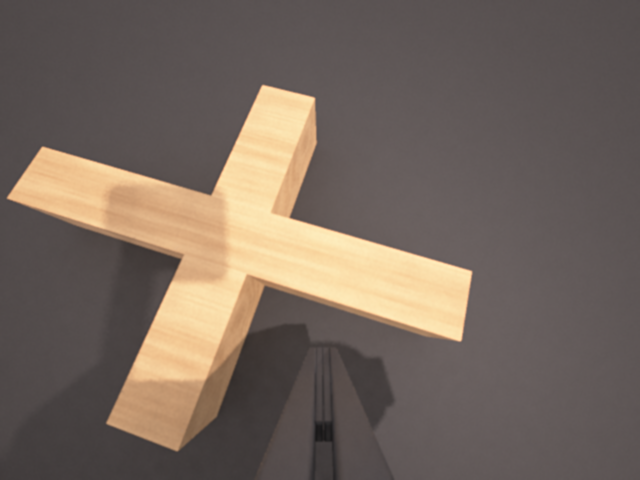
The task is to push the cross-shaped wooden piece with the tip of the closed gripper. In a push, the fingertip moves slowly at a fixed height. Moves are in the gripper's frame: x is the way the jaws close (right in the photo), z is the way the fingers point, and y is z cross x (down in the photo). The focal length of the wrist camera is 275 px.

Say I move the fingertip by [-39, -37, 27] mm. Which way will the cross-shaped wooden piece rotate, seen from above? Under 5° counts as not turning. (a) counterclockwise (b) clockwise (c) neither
c

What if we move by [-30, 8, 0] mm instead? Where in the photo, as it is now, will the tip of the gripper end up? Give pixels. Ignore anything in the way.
[235, 374]
